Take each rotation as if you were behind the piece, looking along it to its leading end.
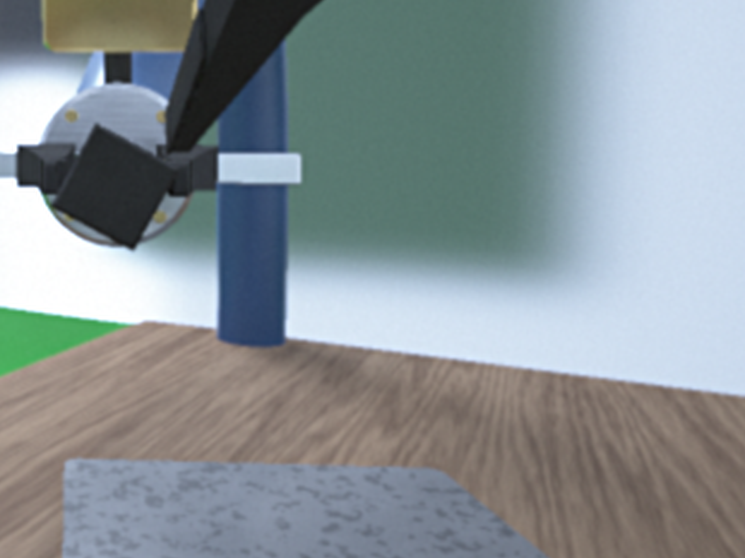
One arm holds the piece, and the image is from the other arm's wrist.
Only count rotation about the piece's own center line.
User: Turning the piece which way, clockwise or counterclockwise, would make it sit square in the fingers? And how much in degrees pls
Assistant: Clockwise, 28°

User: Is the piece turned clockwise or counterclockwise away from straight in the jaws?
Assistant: Counterclockwise
